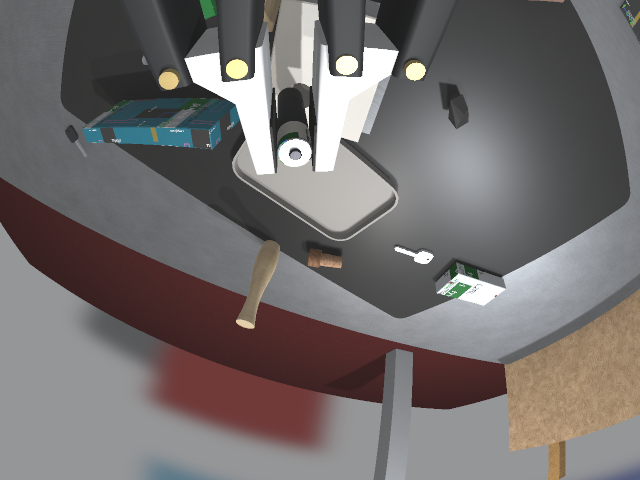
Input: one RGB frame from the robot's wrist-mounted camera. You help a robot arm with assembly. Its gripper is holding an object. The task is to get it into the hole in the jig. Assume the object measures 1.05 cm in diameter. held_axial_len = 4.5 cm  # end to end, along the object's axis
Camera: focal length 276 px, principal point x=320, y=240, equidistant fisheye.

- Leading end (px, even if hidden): x=289, y=98
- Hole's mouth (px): x=299, y=96
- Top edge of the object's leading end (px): x=289, y=87
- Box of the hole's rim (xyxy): [286, 83, 313, 108]
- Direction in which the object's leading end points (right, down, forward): [-0.12, -0.77, 0.62]
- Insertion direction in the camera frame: [0.16, -0.73, 0.66]
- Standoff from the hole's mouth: 3.7 mm
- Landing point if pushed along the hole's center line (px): x=292, y=95
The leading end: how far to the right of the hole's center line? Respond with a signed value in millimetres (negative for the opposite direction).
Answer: -3.4
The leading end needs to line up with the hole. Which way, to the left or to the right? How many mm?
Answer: Right, 3.4 mm
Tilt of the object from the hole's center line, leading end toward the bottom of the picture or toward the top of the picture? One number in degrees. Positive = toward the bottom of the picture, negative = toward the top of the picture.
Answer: -4
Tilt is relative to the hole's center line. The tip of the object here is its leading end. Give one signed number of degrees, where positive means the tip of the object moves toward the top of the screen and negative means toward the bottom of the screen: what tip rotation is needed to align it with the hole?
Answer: -4
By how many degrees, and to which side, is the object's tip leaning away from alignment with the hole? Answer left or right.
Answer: 16 degrees, left
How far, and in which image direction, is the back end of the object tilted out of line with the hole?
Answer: 16° to the right
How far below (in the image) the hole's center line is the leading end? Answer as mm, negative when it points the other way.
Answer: -0.1
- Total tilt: 17°
